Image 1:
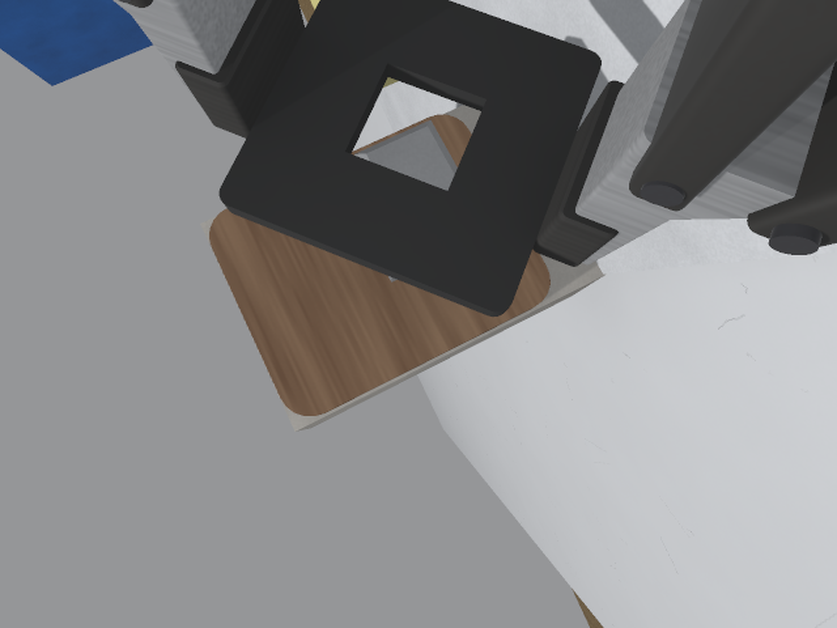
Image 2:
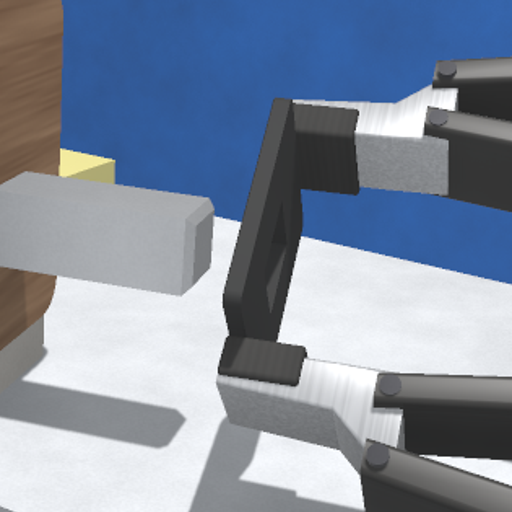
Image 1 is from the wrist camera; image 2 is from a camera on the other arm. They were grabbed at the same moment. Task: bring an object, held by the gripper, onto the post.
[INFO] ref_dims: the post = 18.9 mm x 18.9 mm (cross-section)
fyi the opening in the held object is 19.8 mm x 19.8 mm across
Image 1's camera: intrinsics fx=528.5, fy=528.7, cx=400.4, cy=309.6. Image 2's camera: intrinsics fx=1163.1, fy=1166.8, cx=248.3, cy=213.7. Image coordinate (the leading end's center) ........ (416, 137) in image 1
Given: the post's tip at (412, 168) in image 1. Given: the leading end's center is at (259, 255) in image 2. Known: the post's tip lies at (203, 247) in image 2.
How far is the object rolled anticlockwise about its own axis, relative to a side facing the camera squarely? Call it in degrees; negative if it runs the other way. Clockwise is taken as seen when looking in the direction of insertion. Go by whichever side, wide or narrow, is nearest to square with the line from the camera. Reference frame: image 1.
-18.7
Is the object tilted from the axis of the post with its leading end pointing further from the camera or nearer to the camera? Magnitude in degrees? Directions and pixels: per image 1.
Nearer, 1.9°
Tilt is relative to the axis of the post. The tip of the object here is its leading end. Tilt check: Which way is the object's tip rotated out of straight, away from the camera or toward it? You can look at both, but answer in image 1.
The tip is rotated 1.9° toward the camera.
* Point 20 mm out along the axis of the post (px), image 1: (417, 117)
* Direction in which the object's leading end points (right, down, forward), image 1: [-0.01, 0.22, 0.97]
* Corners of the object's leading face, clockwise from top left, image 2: (274, 92), (289, 222), (244, 409), (220, 300)
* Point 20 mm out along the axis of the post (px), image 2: (285, 260)
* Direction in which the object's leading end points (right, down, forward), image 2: [-0.97, -0.13, 0.19]
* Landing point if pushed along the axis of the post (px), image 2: (203, 247)
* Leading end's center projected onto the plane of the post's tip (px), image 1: (412, 169)
